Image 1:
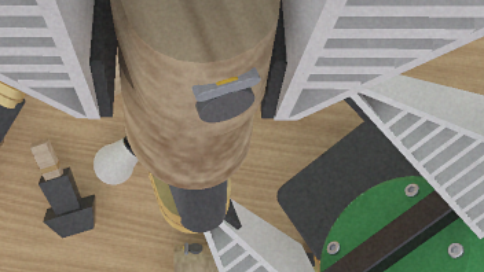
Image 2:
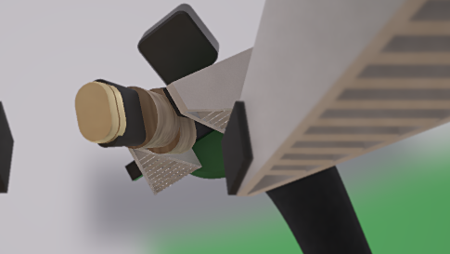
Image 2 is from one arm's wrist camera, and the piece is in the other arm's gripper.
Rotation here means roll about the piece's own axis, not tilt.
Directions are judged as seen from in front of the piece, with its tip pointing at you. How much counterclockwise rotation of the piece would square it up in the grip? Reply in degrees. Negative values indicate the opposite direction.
18.9

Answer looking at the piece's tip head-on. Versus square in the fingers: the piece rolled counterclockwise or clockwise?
Clockwise
